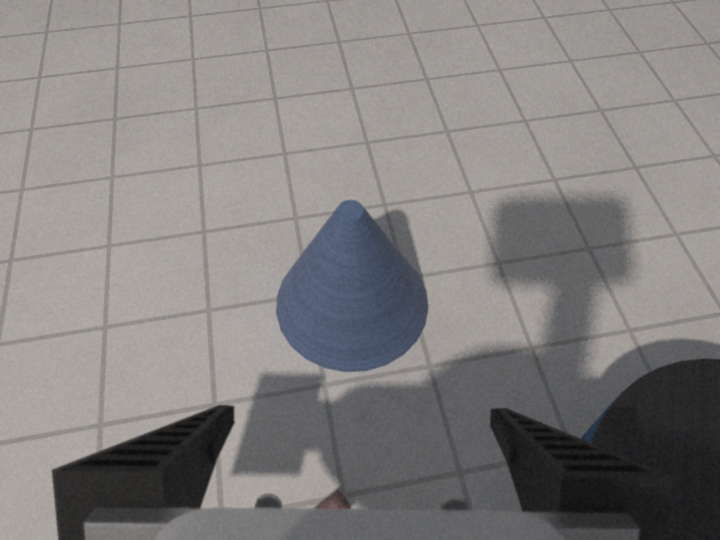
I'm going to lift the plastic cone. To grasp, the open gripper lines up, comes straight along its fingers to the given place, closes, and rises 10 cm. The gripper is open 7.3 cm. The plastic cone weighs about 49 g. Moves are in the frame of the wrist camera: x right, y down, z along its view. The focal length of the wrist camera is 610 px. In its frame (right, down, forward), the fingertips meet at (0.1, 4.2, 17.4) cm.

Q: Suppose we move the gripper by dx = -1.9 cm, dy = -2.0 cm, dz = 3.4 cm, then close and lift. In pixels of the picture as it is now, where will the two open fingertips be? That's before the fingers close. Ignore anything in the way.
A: (200, 333) and (413, 335)

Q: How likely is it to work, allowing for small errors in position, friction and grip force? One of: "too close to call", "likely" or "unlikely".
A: unlikely

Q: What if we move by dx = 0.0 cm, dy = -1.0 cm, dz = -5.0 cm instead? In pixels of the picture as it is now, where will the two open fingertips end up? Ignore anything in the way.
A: (184, 420) and (541, 424)

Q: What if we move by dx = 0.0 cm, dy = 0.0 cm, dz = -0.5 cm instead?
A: (231, 418) and (494, 421)

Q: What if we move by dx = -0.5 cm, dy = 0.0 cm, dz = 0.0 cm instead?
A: (217, 414) and (472, 416)
